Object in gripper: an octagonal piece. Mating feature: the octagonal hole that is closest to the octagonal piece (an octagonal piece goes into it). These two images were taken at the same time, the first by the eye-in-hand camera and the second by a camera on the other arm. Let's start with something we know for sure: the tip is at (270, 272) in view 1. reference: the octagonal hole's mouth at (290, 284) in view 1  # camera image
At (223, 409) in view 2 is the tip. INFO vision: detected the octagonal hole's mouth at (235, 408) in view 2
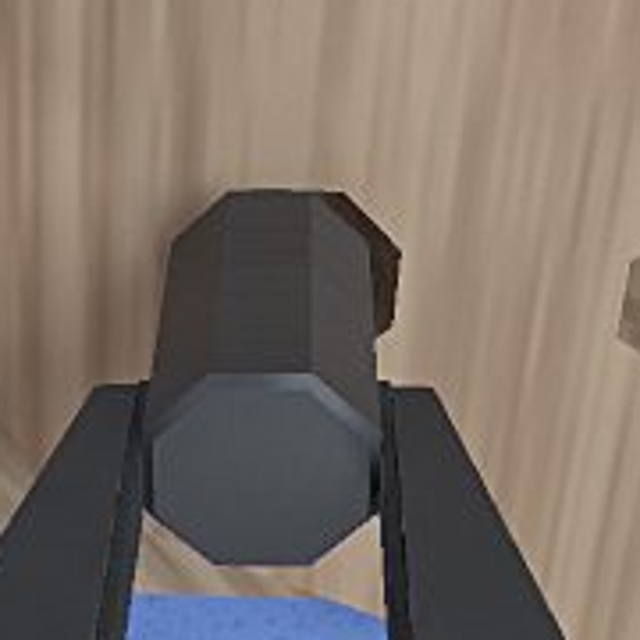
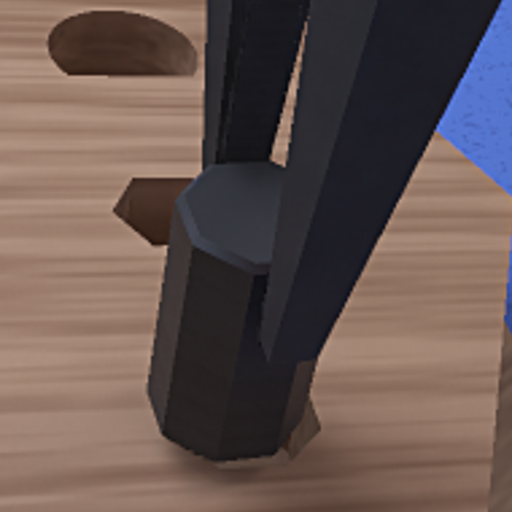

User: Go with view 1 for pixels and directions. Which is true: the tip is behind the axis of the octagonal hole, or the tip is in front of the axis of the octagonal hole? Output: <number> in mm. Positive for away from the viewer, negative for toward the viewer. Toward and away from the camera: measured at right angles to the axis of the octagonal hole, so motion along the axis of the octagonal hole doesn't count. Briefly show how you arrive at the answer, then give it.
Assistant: View 1: tip at (270, 272), octagonal hole at (290, 284)
View 2: tip at (223, 409), octagonal hole at (235, 408)
Let g be the gap along the axis, d the offset away from view 1's camera, and s the offset to the right in view 1
s ≈ -2.4 mm
In view 1 it looks -1.5 mm out along the axis: 0.52 g + 0.85 d + 0.01 s = -1.5
In view 2 it looks -1.9 mm across the axis (right is positive): 0.89 d - 0.46 s = -1.9
Solving: g = 2.7 mm, d = -3.4 mm
So: -3.4
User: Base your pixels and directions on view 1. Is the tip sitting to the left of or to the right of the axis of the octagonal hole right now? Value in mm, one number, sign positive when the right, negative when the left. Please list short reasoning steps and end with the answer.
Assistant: Tip at (270, 272), octagonal hole at (290, 284)
Gap along the axis ≈ 2.5 mm
Pushed straight in, it lands at (270, 262)
Its miss has a component of 19.5 px to the left
Scale that way ≈ 8.2 px/mm
Offset = 19.5 / 8.2 = 2.4 mm
So: -2.4
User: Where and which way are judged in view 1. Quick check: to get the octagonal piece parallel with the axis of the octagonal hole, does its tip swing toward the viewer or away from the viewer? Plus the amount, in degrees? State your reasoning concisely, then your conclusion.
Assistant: Tip at (270, 272)
30 mm back along its center line: (264, 418)
If it were straight, that would be at (275, 423)
The difference has a component of 5.3 px toward the viewer
At about 7.9 px/mm, that's 5.3 / 7.9 = 0.7 mm
Its rear end leans asin(0.7 / 30) = 1° that way, so its tip points away from the viewer
So: 1° toward
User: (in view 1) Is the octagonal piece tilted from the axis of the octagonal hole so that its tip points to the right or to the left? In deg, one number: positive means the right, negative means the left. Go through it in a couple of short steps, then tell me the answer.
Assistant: Tip at (270, 272)
30 mm back along its center line: (264, 418)
If it were straight, that would be at (275, 423)
The difference has a component of 10.6 px to the left
At about 9.67 px/mm, that's 10.6 / 9.67 = 1.1 mm
Its rear end leans asin(1.1 / 30) = 2° that way, so its tip points to the right
So: 2
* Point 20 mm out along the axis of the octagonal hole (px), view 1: (295, 378)
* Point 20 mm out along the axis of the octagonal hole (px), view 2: (256, 314)
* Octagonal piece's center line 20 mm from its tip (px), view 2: (242, 317)
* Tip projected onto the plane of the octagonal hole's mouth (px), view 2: (221, 421)
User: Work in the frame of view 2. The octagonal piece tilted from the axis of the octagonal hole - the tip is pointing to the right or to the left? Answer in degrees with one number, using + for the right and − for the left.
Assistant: 0
